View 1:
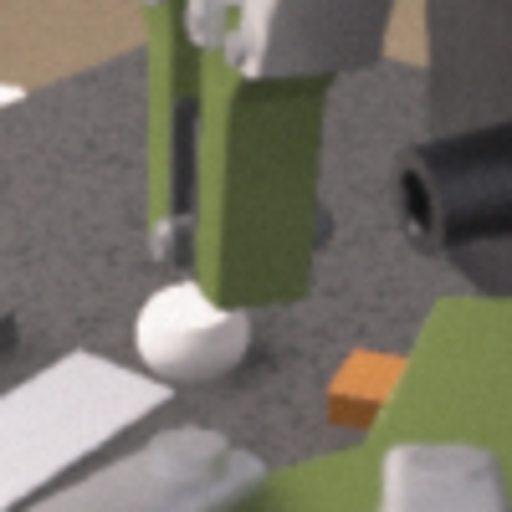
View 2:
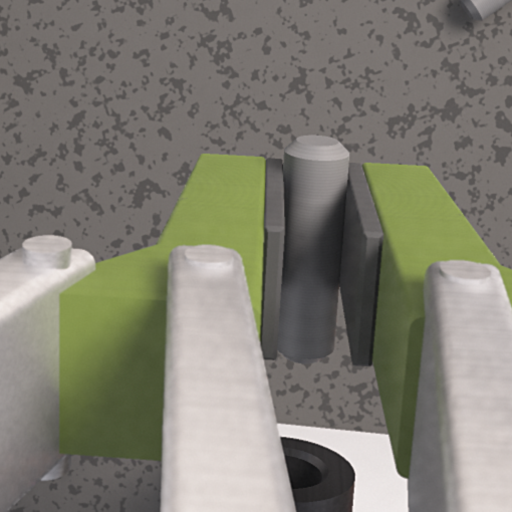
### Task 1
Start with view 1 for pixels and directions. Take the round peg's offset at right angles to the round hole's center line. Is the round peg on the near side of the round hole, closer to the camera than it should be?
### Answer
No

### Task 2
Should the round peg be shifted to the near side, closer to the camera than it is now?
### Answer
Yes

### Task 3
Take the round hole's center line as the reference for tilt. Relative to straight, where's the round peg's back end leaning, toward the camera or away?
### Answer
It's leaning toward the camera.

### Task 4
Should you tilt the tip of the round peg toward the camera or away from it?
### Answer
toward

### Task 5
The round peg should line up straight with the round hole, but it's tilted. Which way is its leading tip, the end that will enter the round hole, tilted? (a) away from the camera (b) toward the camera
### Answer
a

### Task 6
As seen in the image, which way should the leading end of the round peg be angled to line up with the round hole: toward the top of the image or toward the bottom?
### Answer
top

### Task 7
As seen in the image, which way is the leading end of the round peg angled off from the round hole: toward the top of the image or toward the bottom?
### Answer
bottom

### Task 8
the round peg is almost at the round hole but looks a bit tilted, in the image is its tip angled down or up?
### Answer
its tip is angled down.
